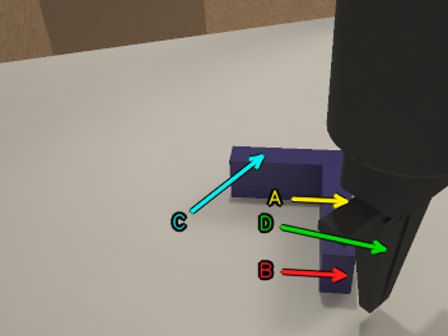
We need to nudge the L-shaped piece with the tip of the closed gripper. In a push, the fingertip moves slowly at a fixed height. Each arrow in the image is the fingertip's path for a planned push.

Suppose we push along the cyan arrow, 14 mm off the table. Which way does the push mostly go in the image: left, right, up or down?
right

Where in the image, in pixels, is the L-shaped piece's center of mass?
[311, 198]

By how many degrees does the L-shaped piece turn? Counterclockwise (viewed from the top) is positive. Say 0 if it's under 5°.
-34
